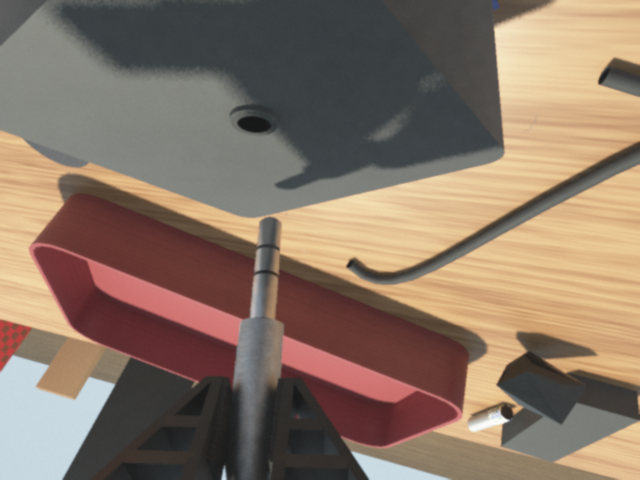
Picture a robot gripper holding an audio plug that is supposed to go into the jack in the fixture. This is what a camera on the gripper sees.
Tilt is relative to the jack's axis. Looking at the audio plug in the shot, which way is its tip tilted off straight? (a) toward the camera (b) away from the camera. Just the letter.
b
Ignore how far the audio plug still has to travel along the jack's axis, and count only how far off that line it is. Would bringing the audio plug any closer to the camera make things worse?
No
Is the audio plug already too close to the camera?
No
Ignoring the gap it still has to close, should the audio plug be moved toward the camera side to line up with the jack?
Yes
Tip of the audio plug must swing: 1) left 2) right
1
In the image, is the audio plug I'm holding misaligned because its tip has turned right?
Yes
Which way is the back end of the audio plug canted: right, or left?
It's canted left.
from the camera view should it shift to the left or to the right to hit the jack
to the left
